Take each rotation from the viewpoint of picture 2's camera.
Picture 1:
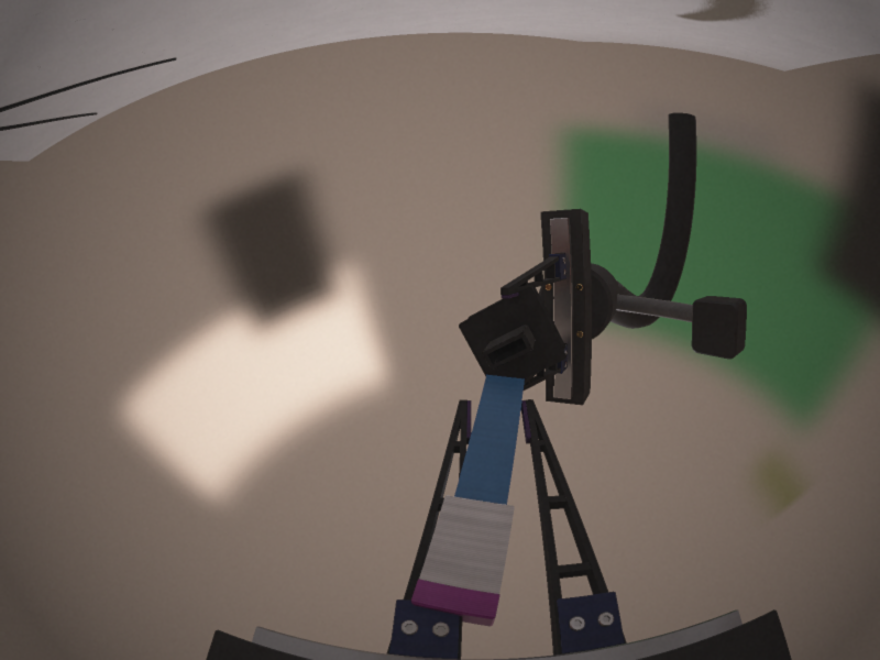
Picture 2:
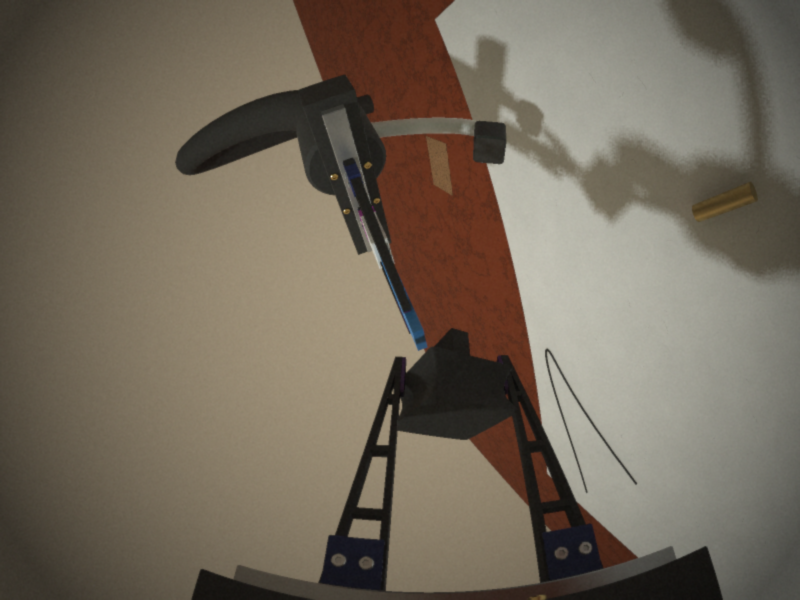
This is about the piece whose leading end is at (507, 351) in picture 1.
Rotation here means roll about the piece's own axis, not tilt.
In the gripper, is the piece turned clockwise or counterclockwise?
clockwise
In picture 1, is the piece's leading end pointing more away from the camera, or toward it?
toward
